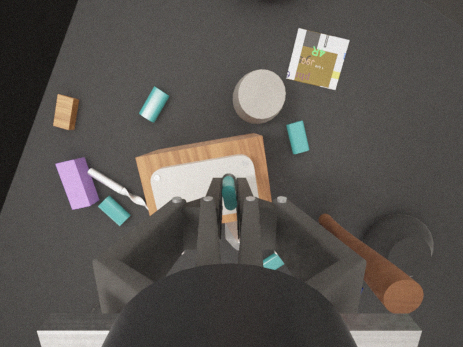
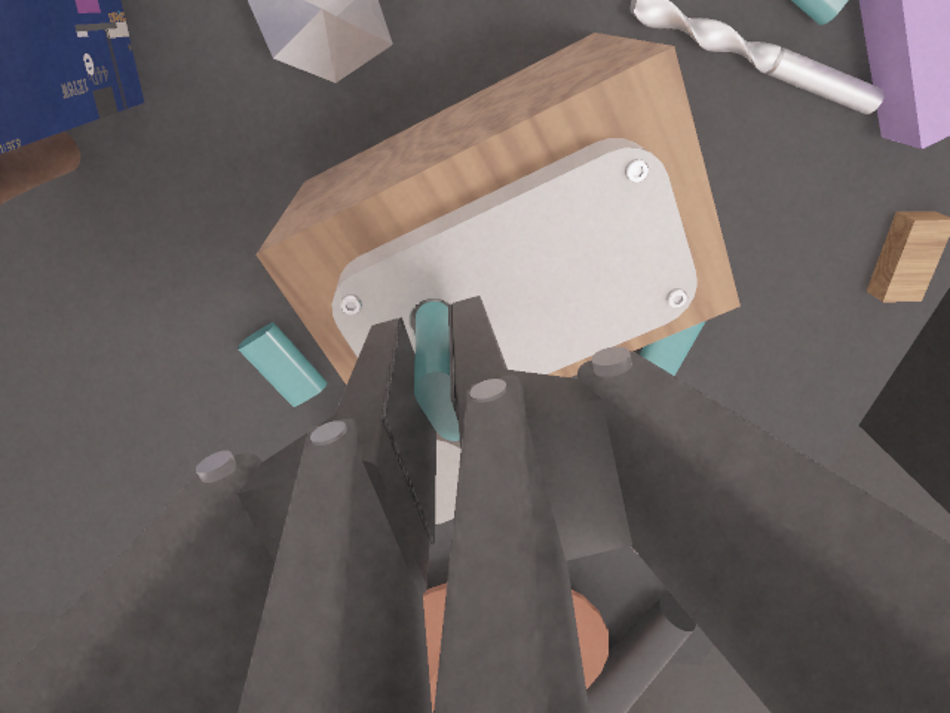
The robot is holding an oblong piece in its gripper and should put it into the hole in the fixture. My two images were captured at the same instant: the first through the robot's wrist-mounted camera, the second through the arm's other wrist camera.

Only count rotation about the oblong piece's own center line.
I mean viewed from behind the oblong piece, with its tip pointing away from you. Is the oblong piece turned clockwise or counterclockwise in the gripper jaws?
counterclockwise

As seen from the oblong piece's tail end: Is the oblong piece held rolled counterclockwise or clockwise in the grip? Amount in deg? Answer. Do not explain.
counterclockwise, 10 deg

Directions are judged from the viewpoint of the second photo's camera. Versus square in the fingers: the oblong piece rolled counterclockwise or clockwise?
counterclockwise

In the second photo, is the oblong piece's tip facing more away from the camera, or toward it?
away
